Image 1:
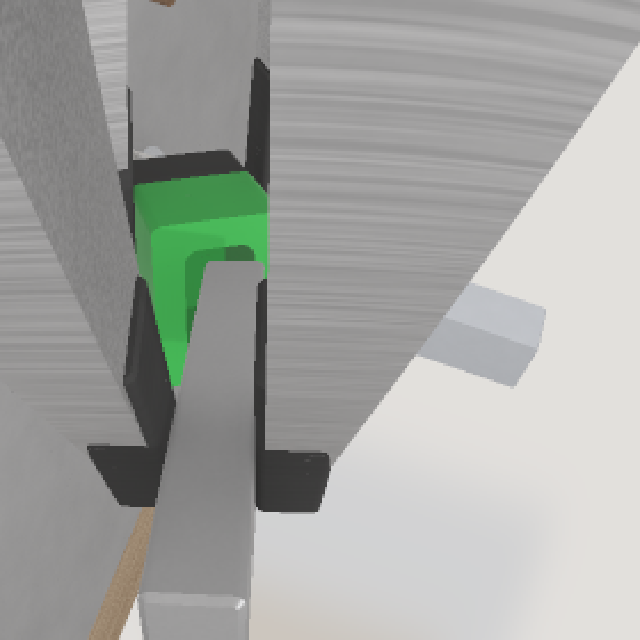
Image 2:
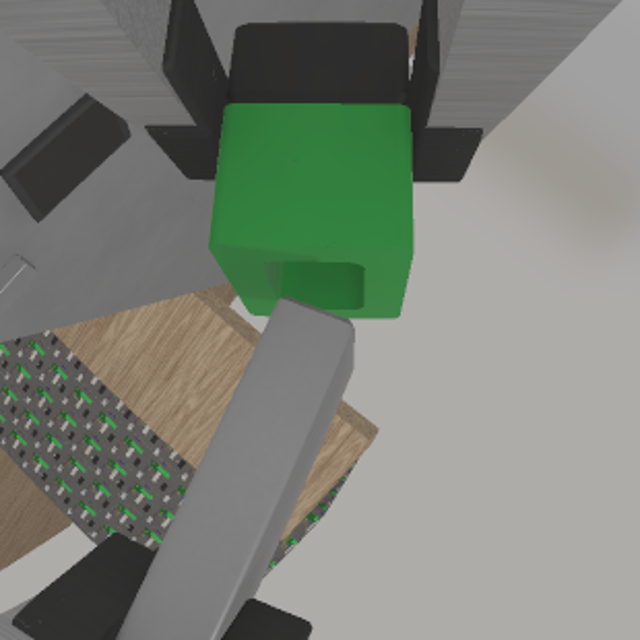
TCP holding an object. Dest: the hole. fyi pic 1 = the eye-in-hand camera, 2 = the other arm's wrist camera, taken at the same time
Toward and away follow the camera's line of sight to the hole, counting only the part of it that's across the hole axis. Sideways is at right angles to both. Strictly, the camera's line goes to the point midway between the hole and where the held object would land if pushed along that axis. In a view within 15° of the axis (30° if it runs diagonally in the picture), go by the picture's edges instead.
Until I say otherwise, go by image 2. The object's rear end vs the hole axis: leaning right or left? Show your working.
Leading end at (321,333)
30 mm back along its center line: (231,532)
If it were straight, that would be at (314,550)
The difference has a component of 83.4 px left
At about 7.82 px/mm, that's 83.4 / 7.82 = 10.7 mm
Its rear end leans asin(10.7 / 30) = 21° that way, so its leading end points right
Answer: left
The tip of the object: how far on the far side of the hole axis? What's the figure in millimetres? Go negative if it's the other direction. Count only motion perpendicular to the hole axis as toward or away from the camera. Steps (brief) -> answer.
Image 2: leading end at (321,333), hole at (318,288)
Image 1: leading end at (235,312), hole at (219,303)
Let g be the gap along the axis, d the offset away from image 2's camera, and s the offset to the right in image 2
s ≈ 0.7 mm
In image 2 it looks 6.3 mm out along the axis: 0.96 g + 0.28 d = 6.3
In image 1 it looks 2.8 mm out along the axis: 0.59 g + 0.71 d + 0.37 s = 2.8
Solving: g = 7.3 mm, d = -2.5 mm
Answer: -2.5
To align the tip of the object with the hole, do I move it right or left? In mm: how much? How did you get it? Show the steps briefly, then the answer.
Leading end at (321,333), hole at (318,288)
Gap along the axis ≈ 7.2 mm
Pushed straight in, it lands at (322,284)
Its miss has a component of 4.6 px right
Scale that way ≈ 7.0 px/mm
Offset = 4.6 / 7.0 = 0.7 mm
Answer: left, 0.7 mm
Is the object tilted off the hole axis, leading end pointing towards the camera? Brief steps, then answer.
If it were straight, the object would be seen about 78° from end-on
It's seen about 74° from end-on
Its rear end leans 78 - 74 = 4° towards the camera, so its leading end points away from the camera
Answer: no
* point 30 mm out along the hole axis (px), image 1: (272,399)
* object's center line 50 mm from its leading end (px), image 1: (214,492)
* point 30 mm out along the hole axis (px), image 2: (311,497)
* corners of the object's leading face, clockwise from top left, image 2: (285,295), (351,320), (350,364), (296,343)
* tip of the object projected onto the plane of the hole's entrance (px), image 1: (224,293)
